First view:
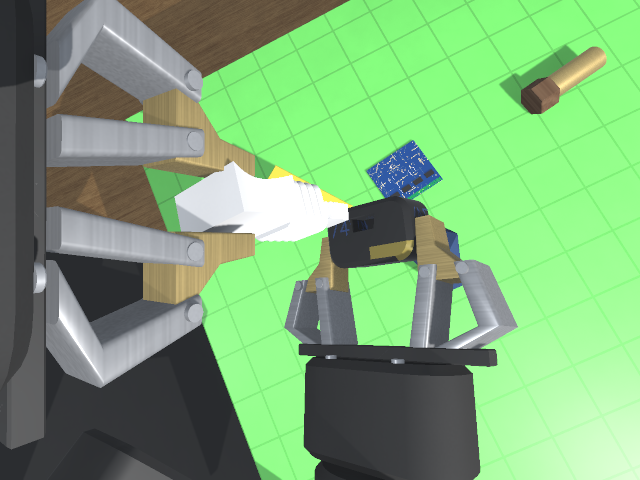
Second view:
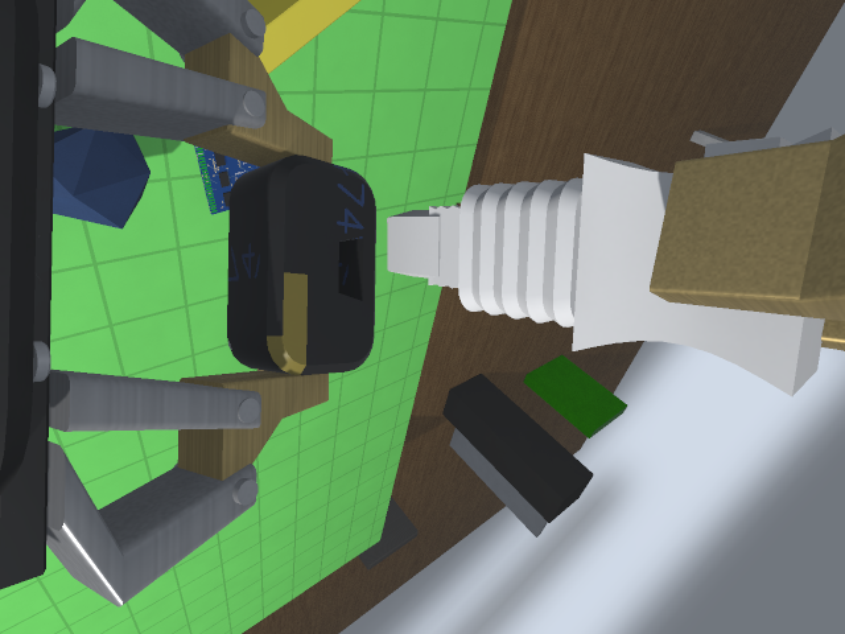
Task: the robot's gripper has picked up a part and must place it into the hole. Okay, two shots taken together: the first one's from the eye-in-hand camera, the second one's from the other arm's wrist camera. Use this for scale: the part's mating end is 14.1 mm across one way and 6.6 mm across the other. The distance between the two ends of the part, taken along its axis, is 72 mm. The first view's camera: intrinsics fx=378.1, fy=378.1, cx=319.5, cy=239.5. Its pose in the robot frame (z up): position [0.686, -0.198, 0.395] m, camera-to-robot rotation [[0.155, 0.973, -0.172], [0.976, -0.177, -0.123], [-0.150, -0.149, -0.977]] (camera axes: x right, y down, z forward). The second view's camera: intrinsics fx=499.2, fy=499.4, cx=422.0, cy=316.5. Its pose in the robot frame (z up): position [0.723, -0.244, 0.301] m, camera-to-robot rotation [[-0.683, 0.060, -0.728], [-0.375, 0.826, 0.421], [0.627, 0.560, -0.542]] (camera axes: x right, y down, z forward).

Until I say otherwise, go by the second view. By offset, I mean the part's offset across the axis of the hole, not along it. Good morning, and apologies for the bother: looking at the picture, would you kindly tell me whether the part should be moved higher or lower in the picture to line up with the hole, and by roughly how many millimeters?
Lower, by 4.0 mm

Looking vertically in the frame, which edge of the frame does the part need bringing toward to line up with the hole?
The bottom edge

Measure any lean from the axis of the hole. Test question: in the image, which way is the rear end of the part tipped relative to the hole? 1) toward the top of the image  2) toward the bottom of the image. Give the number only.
2

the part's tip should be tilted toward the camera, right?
yes

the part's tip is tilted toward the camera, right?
no

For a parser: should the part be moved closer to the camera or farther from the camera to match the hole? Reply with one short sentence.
It should be moved closer to the camera.

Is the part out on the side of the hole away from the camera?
Yes

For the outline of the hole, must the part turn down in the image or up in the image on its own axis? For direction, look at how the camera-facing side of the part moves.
Up

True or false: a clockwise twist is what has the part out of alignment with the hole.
False
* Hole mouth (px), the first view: (362, 223)
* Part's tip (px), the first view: (337, 216)
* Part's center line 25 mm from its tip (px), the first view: (303, 213)
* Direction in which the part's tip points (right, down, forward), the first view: [0.56, 0.00, 0.83]
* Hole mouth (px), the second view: (351, 268)
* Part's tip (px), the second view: (398, 243)
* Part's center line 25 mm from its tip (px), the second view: (491, 248)
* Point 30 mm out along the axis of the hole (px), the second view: (454, 258)
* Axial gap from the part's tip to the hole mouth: 12.1 mm
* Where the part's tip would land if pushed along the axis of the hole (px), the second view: (361, 248)
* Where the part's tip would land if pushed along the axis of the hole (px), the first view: (353, 218)

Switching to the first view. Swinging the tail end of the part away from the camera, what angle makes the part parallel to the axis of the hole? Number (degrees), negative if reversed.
8

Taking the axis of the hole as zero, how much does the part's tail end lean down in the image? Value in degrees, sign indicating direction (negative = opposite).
0

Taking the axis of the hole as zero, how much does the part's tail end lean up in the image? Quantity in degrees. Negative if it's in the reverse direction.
0

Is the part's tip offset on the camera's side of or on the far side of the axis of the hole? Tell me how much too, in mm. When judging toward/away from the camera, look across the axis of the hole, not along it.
5.3 mm to the far side
